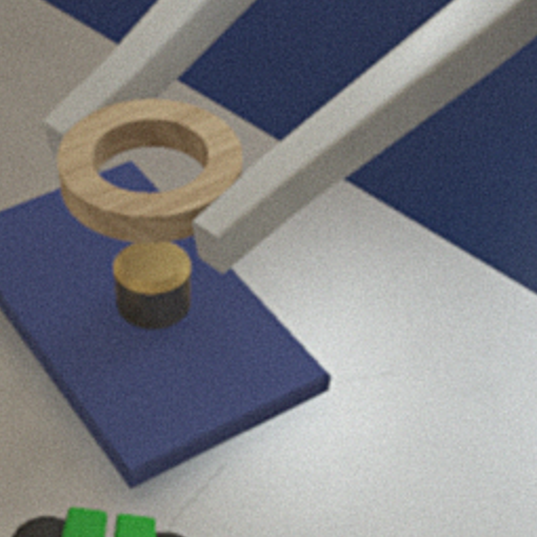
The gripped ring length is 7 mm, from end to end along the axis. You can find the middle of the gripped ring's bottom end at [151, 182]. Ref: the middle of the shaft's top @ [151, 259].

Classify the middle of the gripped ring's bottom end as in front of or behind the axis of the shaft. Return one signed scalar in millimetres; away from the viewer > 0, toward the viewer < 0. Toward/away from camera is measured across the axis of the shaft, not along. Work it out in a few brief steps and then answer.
Lower end at [151, 182], shaft at [151, 259]
Gap along the axis ≈ 20.6 mm
Pushed straight on, it lands at [153, 252]
Its miss has a component of 7.6 px away from the viewer
Scale that way ≈ 2.73 px/mm
Offset = 7.6 / 2.73 = 2.8 mm
Answer: +2.8
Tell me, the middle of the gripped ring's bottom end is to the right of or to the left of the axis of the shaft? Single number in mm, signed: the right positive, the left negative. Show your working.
Lower end at [151, 182], shaft at [151, 259]
Gap along the axis ≈ 20.6 mm
Pushed straight on, it lands at [153, 252]
Its miss has a component of 2.3 px to the right
Scale that way ≈ 3.97 px/mm
Offset = 2.3 / 3.97 = 0.6 mm
Answer: +0.6
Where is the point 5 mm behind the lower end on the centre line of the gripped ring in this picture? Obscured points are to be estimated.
[150, 164]
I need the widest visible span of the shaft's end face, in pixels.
62 px
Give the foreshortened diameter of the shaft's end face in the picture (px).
43 px
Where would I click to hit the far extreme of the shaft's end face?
[150, 238]
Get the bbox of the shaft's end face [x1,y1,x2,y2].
[120, 238, 182, 281]
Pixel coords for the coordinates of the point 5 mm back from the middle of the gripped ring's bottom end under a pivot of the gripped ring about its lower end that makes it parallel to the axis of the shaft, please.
[150, 164]
